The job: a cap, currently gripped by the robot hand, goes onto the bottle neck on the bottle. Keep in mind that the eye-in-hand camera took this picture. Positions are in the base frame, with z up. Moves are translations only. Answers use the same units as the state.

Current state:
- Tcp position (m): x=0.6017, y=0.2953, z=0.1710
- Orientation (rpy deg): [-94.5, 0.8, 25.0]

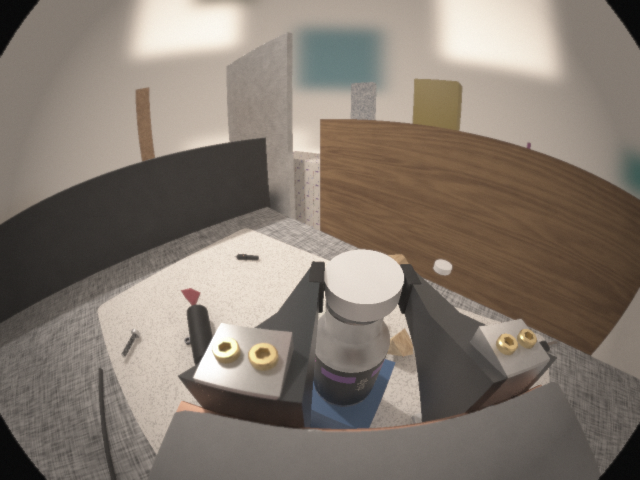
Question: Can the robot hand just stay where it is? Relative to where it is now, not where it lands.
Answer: x=0.0000, y=0.0000, z=0.0000
